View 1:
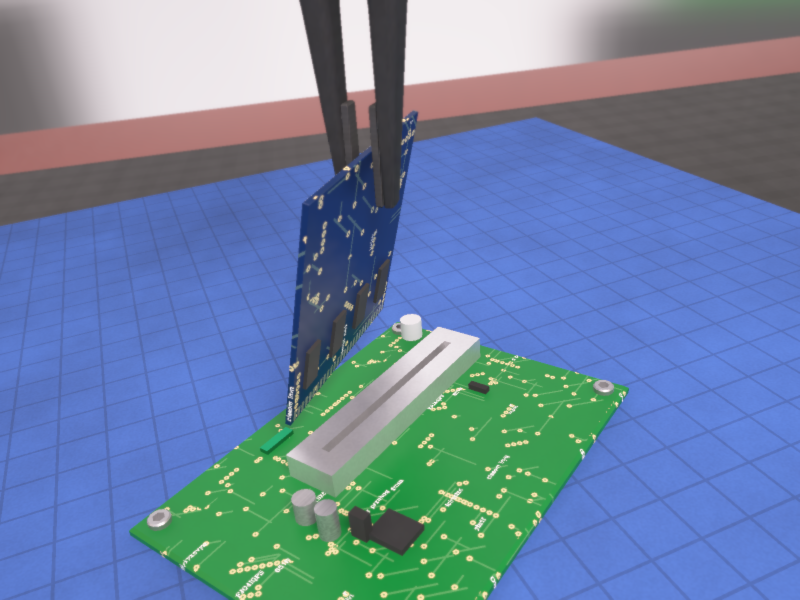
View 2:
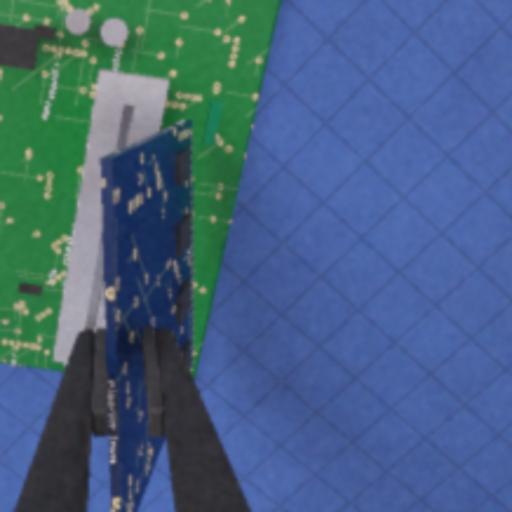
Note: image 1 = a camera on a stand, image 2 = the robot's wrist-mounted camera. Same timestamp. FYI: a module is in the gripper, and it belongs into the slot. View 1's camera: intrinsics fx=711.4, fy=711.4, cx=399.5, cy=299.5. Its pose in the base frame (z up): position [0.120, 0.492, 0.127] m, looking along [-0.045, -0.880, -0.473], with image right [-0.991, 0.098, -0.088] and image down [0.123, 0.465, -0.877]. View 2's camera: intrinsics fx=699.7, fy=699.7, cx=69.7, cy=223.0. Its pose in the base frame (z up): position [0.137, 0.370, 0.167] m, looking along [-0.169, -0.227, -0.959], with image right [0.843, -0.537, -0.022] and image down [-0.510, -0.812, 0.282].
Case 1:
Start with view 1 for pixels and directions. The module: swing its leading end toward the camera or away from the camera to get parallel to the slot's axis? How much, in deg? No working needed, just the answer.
toward, 13 degrees
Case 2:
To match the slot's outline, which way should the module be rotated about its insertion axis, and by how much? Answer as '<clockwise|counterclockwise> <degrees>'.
clockwise 12
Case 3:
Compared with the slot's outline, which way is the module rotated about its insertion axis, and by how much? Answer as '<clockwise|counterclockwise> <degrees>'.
counterclockwise 12
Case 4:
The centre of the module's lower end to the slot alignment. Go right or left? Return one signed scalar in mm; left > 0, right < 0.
-14.1
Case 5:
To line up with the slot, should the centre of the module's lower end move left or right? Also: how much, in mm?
right, 14.1 mm
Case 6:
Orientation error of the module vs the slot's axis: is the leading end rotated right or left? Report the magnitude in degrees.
left, 12 degrees
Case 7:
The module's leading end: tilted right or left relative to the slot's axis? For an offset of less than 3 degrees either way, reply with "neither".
left
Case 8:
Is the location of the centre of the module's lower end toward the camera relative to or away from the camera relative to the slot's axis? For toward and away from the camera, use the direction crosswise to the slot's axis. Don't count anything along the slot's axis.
away
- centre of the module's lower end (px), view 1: [339, 360]
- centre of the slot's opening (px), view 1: [392, 390]
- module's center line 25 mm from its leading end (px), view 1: [348, 294]
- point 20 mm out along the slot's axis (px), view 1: [385, 329]
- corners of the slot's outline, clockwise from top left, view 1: [321, 448], [444, 340], [451, 342], [328, 452]
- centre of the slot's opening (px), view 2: [107, 229]
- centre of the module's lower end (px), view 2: [189, 246]
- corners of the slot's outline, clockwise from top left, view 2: [123, 104], [134, 105], [92, 342], [82, 341]
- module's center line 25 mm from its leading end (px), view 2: [169, 277]
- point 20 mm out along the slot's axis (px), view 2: [110, 257]
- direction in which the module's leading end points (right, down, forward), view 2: [0.32, -0.21, 0.93]
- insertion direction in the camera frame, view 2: [0.02, -0.28, 0.96]
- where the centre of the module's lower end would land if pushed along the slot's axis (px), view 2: [187, 240]
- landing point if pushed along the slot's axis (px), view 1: [340, 373]
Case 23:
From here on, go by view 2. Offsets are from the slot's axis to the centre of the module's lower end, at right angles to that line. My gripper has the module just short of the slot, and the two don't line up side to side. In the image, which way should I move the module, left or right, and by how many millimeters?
Left, 17.1 mm
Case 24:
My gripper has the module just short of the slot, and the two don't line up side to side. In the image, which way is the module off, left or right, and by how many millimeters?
Right, 17.1 mm
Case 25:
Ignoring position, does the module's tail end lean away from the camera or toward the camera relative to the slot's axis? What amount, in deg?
toward, 8 degrees
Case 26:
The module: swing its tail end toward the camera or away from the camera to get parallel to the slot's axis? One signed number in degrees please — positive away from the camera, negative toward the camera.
8
